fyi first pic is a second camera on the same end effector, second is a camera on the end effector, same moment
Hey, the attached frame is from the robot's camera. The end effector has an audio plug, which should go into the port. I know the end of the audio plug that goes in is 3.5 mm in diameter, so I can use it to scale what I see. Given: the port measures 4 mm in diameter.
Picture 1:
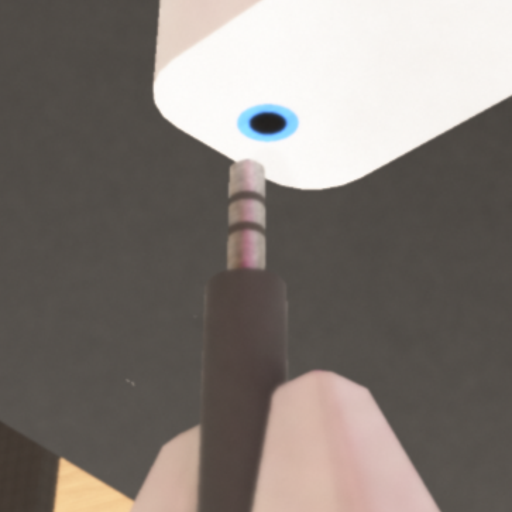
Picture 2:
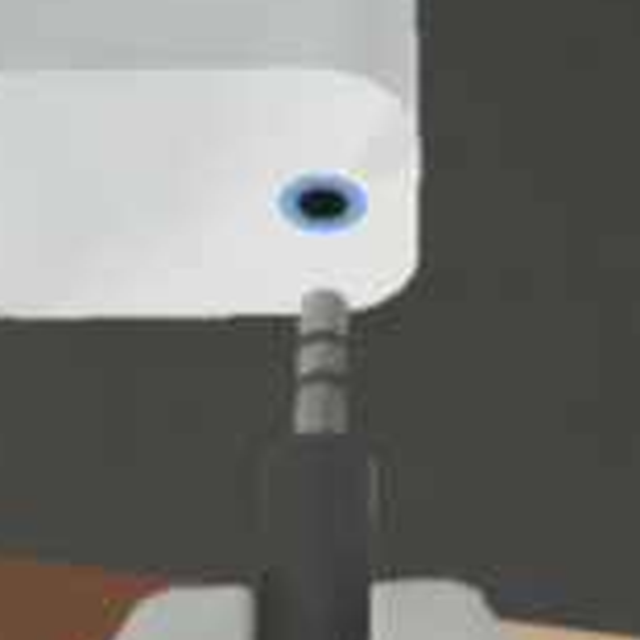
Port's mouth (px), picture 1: (267, 123)
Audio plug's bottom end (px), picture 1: (247, 165)
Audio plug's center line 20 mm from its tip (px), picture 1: (245, 347)
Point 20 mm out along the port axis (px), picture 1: (268, 290)
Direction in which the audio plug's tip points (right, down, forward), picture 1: [-0.06, -0.76, 0.64]
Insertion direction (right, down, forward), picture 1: [-0.06, -0.76, 0.64]
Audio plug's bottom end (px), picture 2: (324, 298)
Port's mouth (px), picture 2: (322, 203)
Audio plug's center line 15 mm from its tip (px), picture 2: (319, 474)
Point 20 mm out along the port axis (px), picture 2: (315, 429)
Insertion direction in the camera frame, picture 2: [-0.03, -0.73, 0.69]
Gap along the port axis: 6.8 mm
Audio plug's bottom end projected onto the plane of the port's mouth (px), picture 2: (326, 227)
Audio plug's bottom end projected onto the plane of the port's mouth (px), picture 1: (248, 112)
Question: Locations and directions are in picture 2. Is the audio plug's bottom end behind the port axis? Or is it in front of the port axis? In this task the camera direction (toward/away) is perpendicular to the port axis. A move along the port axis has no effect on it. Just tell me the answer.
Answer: Behind
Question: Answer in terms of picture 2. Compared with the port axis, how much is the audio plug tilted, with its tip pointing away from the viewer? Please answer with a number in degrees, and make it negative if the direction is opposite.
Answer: 0
